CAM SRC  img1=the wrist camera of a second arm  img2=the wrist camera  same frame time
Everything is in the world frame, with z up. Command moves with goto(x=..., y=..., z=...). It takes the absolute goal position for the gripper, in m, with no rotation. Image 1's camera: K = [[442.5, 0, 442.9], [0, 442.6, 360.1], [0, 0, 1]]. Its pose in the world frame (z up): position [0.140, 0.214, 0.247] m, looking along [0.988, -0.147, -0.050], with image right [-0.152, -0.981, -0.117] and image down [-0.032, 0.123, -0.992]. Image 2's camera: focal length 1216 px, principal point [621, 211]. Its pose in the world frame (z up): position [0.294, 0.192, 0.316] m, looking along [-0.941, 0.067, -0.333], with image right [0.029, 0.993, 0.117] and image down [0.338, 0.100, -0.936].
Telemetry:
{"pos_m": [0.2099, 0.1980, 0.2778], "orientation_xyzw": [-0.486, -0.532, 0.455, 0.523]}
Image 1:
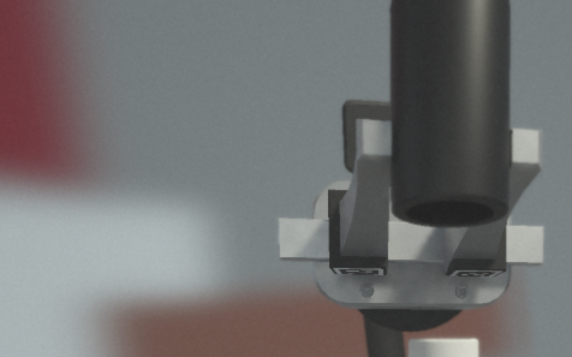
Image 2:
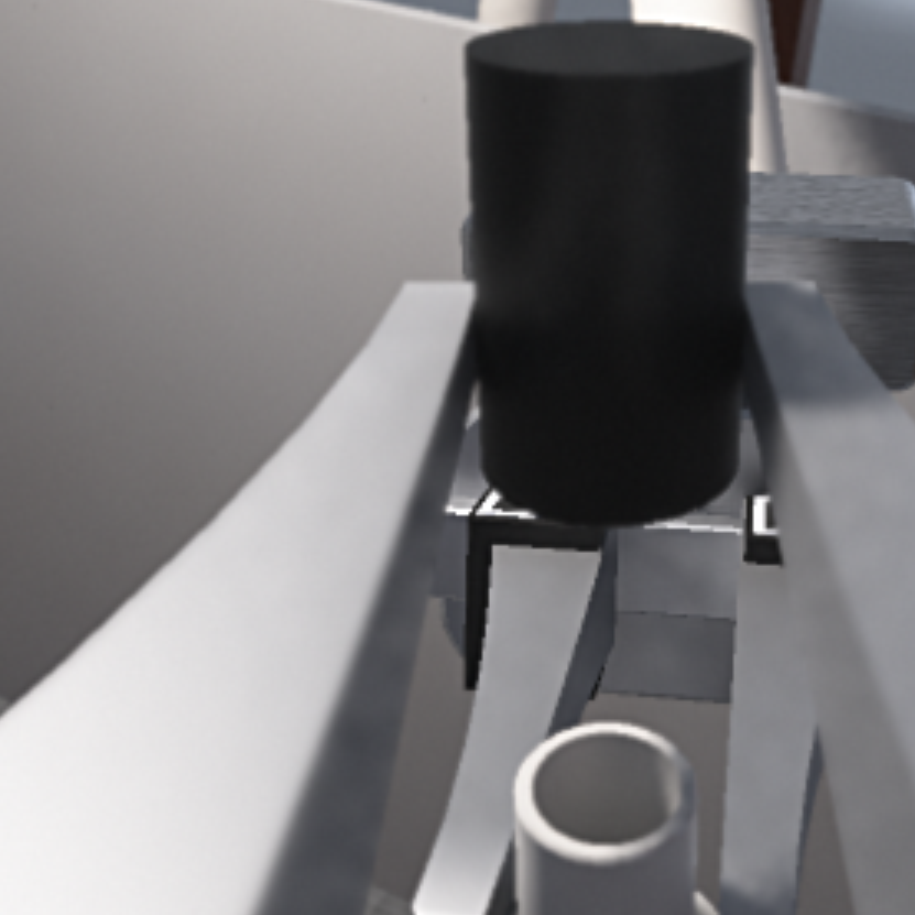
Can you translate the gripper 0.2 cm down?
goto(x=0.2099, y=0.1980, z=0.2758)

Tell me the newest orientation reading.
[-0.486, -0.532, 0.455, 0.523]
